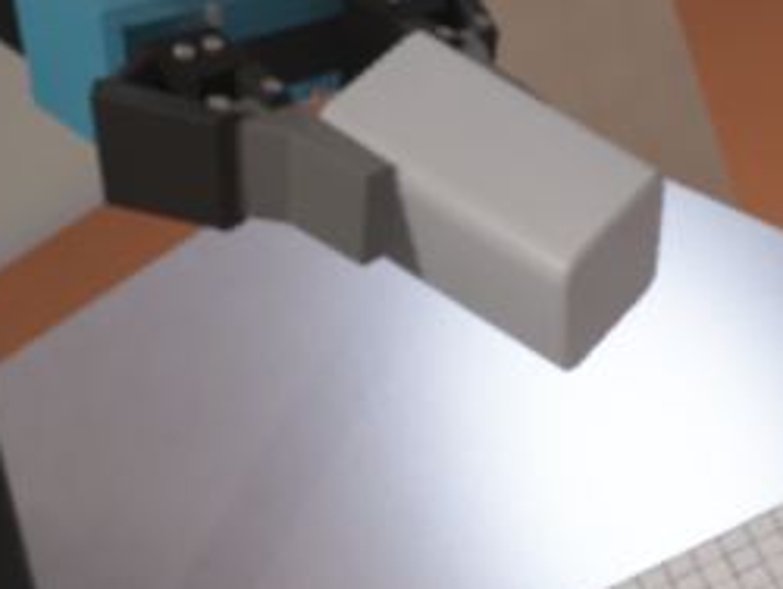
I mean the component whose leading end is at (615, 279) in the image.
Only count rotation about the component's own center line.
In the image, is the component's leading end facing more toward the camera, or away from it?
toward
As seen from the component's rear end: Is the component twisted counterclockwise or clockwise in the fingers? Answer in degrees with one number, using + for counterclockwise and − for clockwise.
-19.4
